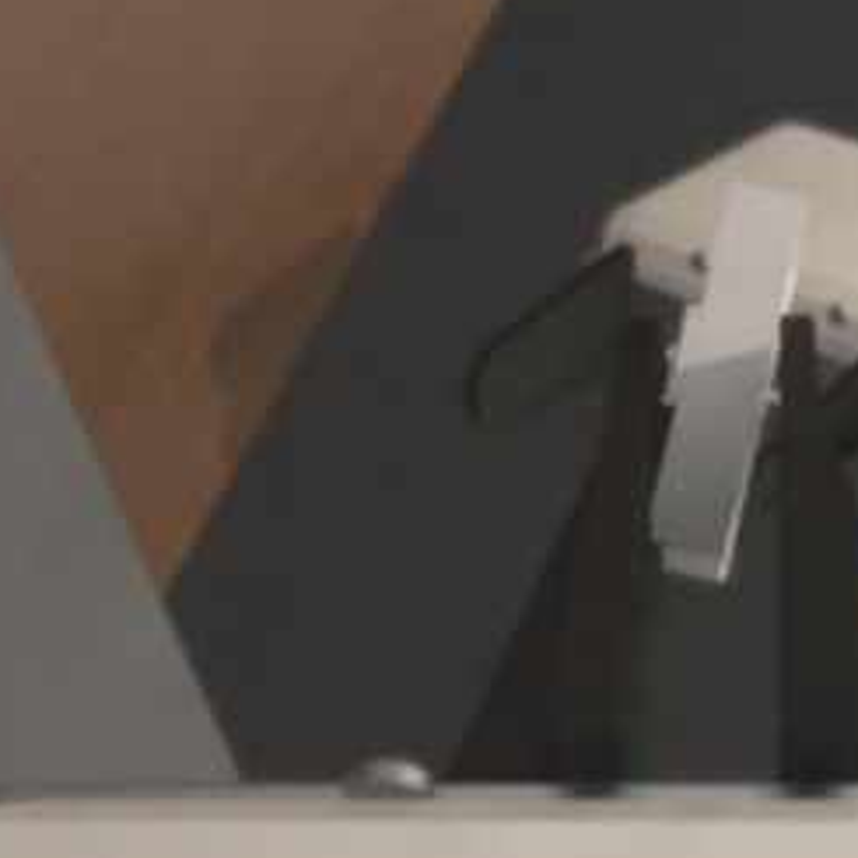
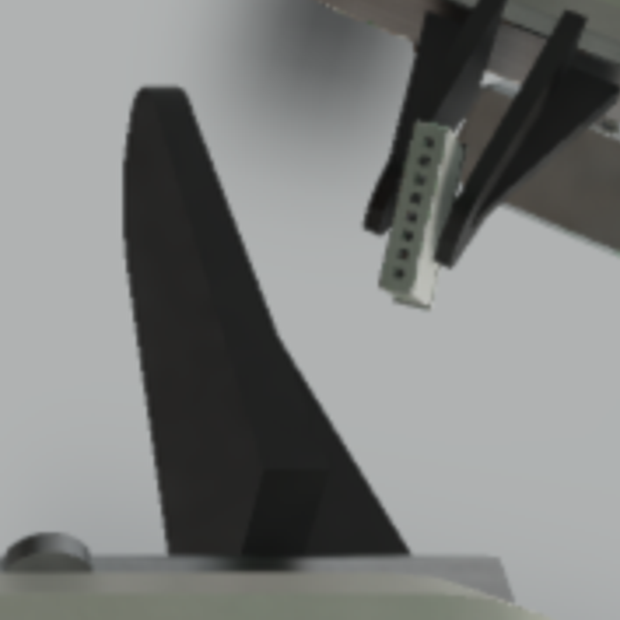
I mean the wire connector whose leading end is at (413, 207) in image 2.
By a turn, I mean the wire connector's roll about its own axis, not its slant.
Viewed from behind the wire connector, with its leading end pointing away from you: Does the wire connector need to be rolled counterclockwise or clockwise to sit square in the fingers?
counterclockwise
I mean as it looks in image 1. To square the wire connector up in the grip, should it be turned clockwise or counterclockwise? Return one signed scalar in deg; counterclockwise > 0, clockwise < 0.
13
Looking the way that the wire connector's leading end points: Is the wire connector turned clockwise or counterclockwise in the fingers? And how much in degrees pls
13° clockwise
